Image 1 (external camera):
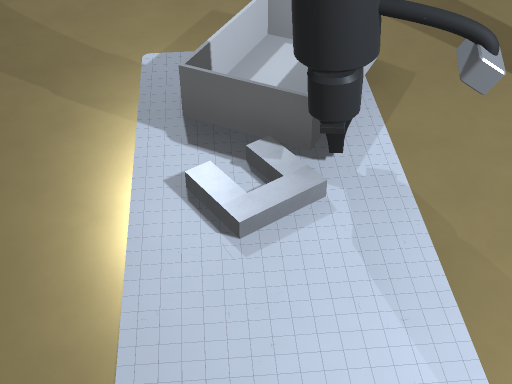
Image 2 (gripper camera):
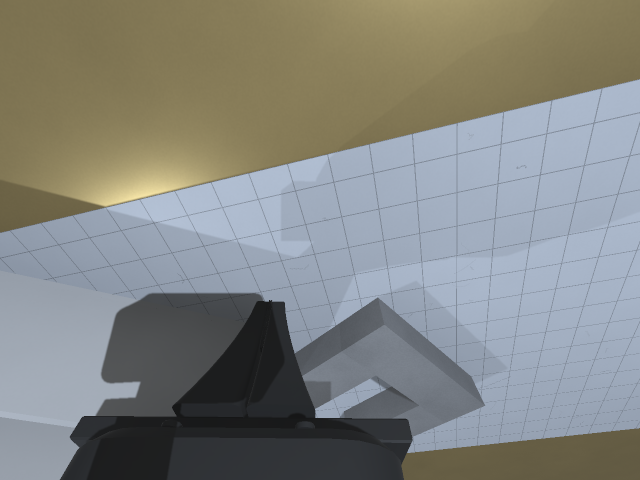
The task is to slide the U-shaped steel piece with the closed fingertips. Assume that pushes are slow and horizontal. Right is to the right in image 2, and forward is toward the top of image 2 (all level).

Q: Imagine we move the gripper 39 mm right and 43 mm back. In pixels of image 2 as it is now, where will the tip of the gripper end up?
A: (356, 372)

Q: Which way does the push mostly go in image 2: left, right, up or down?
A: right

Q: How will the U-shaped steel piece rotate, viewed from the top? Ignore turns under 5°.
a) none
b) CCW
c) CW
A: a

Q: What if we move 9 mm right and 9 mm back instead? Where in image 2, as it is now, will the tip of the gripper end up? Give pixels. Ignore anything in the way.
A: (292, 324)
